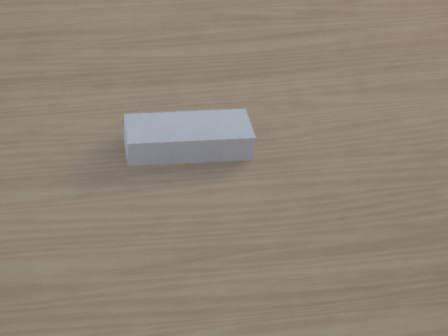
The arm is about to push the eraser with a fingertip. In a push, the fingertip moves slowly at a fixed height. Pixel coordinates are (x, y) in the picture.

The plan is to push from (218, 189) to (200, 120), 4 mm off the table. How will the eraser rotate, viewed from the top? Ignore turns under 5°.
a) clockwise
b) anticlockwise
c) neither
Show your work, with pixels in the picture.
In the picture, it goes mostly up.
The center of mass is at (187, 136).
The push's line passes right of the center of mass.
Pushing up, right of the center of mass, turns it counterclockwise.
Answer: b
